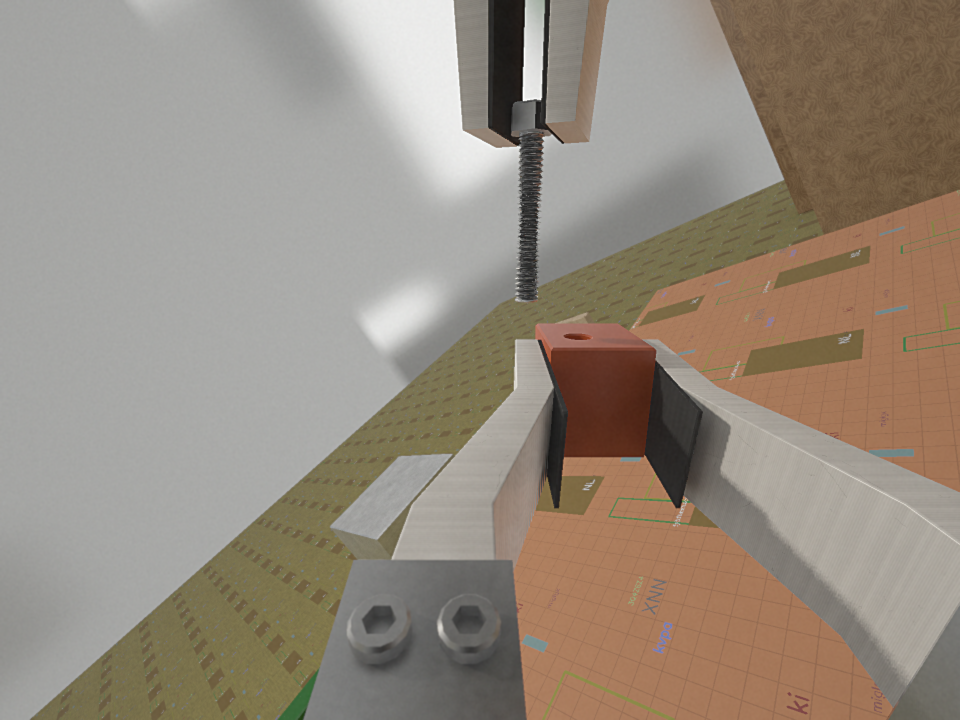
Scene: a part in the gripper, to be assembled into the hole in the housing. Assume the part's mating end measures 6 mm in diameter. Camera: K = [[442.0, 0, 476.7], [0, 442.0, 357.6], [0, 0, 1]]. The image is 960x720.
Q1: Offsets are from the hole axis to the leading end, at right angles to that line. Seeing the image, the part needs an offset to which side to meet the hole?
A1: The right
